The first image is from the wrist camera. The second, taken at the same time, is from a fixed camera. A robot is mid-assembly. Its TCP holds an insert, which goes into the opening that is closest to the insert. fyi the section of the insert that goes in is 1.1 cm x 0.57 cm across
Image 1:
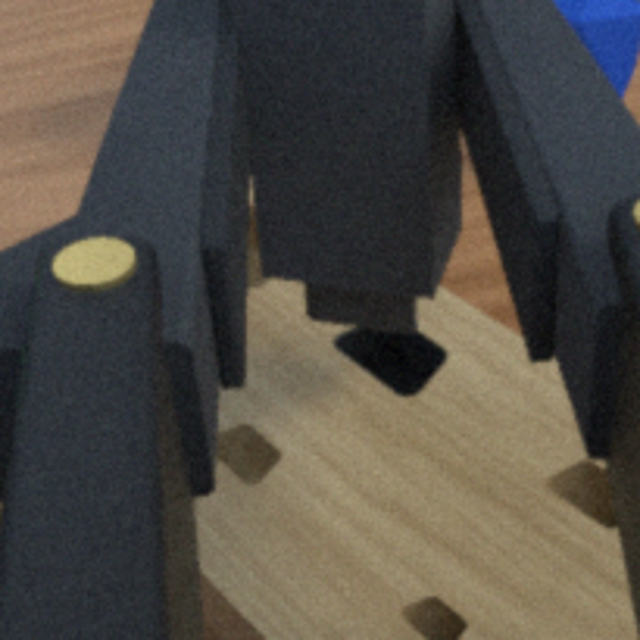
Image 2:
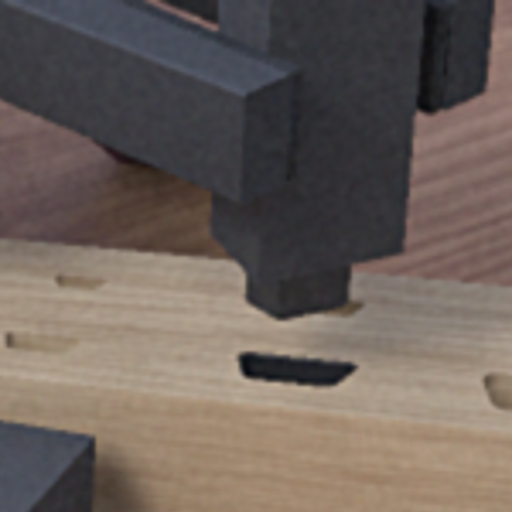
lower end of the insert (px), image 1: (368, 311)
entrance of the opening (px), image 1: (393, 351)
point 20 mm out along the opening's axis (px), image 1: (361, 196)
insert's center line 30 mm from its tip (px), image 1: (350, 28)
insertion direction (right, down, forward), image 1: [0.16, 0.87, 0.47]
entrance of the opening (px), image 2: (293, 370)
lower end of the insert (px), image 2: (302, 302)
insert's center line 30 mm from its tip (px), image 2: (318, 35)
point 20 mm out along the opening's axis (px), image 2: (308, 189)
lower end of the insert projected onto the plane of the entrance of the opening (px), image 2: (297, 363)
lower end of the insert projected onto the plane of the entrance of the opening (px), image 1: (379, 361)
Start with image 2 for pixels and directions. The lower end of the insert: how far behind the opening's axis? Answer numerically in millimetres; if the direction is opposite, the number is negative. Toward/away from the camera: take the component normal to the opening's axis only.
1.9
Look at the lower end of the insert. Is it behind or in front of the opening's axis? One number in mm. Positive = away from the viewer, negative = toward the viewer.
1.9
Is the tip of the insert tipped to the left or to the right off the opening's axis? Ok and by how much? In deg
right, 1.2°
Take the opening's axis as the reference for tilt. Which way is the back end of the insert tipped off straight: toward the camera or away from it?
The back end is tipped toward the camera.
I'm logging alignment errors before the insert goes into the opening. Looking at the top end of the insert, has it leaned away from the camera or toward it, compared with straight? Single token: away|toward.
toward
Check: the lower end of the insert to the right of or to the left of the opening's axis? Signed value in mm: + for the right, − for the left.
0.3
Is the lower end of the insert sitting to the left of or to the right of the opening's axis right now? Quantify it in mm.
right, 0.3 mm
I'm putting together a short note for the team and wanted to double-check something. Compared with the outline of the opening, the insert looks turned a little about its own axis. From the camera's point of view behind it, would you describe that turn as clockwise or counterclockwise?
Counterclockwise
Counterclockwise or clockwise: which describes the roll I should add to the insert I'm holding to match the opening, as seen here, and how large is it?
Clockwise, 35.2°.
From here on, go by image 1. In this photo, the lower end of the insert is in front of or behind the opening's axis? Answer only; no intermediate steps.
in front
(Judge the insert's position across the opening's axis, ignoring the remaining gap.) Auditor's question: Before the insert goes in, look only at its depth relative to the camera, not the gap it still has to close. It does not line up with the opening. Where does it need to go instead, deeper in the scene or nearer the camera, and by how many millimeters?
Deeper in the scene, 0.9 mm
